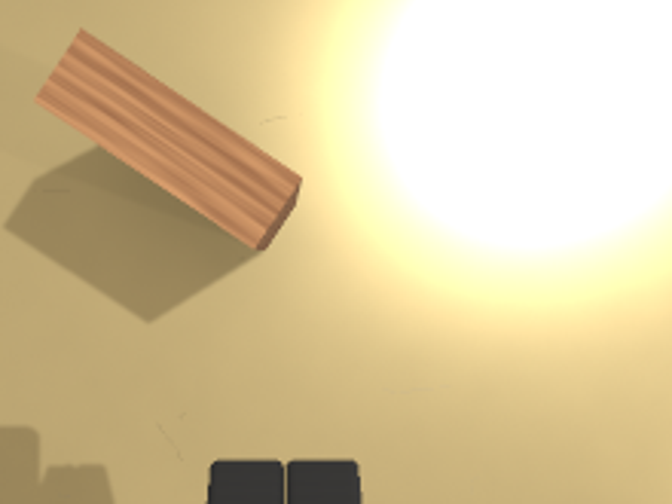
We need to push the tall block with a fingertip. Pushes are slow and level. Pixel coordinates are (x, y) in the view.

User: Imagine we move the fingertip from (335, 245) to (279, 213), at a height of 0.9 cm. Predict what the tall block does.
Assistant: It slides along with almost no turn.
